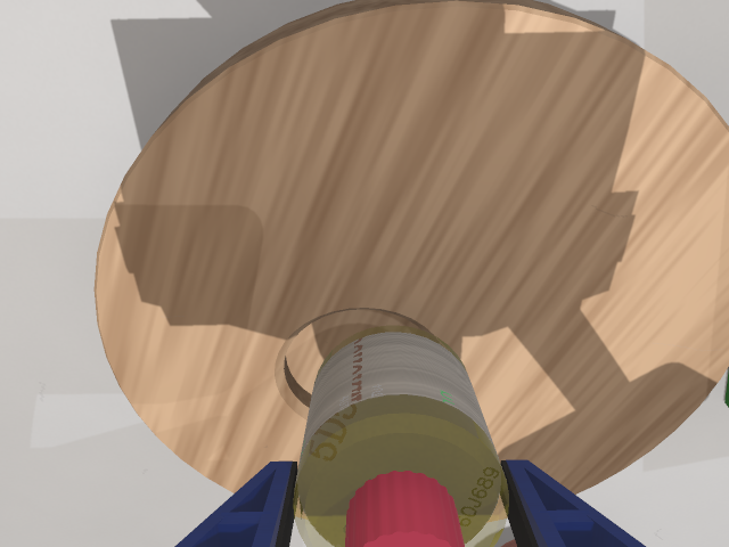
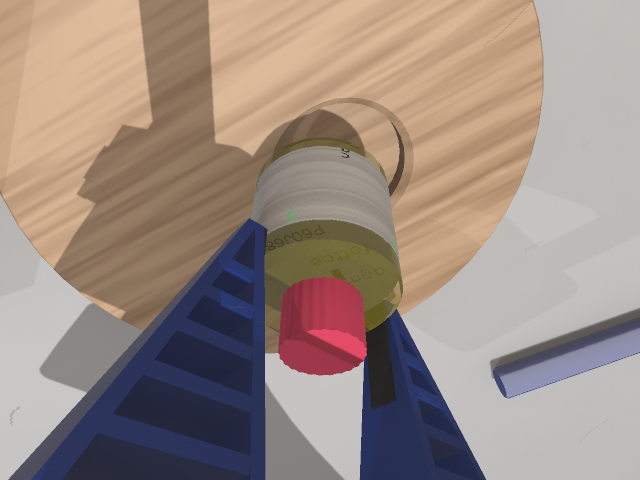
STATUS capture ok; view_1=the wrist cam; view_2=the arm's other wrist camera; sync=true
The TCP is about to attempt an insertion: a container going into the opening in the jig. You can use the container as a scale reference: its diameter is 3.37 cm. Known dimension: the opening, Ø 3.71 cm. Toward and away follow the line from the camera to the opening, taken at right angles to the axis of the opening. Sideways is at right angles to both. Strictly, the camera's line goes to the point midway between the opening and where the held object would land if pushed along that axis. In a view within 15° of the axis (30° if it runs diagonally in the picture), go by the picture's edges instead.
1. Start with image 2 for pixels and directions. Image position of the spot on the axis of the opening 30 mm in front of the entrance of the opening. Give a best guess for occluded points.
(371, 224)
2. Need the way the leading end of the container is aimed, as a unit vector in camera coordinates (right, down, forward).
[0.00, -0.72, 0.69]
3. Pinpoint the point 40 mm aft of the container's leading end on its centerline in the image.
(322, 315)
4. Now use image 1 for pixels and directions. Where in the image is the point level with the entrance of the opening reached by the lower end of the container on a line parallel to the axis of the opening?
(388, 360)
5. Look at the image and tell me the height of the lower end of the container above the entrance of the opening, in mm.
10 mm
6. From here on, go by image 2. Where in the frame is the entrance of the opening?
(343, 170)
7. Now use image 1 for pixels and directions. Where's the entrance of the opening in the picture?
(361, 376)
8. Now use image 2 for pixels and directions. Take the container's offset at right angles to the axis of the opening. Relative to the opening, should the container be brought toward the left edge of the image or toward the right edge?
It should be brought toward the right edge.
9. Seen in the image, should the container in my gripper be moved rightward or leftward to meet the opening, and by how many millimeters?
Rightward, 7 mm
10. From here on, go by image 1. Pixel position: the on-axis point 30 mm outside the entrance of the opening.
(364, 488)
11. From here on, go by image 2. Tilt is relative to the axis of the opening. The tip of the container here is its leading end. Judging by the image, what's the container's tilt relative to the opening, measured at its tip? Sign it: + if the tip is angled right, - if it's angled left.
14°
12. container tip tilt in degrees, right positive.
14
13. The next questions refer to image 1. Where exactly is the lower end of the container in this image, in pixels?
(391, 393)
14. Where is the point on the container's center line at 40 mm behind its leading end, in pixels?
(403, 532)
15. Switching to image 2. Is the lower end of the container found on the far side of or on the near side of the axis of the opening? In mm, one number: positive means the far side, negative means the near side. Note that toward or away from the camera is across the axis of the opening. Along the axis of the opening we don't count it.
-4
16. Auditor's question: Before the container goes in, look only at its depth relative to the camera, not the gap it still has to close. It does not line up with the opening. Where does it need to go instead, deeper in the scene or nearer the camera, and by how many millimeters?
Deeper in the scene, 4 mm
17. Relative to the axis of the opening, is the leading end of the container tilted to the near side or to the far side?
near side
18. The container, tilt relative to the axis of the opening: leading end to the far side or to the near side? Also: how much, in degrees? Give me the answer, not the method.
near side, 9°
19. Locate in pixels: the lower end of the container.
(321, 187)
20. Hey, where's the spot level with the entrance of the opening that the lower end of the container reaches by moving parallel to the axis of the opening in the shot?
(315, 171)
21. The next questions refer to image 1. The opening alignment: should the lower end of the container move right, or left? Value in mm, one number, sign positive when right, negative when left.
-7
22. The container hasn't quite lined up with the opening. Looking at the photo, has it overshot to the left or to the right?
It has overshot to the right.
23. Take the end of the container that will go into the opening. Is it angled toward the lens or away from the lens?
Away from the lens
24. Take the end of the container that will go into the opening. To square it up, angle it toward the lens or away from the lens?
Toward the lens
